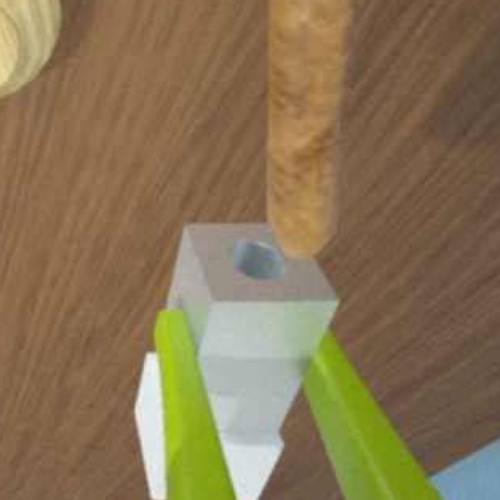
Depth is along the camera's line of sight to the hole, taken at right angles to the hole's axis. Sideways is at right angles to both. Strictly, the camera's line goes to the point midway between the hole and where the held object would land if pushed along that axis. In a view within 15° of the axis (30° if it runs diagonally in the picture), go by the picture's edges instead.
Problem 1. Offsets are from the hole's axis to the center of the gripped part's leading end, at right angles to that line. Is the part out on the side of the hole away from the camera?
No
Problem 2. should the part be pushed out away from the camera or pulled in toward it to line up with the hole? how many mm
pushed out away from the camera, 19 mm
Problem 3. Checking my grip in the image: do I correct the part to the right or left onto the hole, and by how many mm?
Left, 5 mm
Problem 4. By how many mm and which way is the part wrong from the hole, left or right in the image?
5 mm right
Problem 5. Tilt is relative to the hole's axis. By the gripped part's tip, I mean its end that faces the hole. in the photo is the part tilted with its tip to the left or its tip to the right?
right
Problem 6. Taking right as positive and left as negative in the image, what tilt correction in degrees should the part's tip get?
-13°
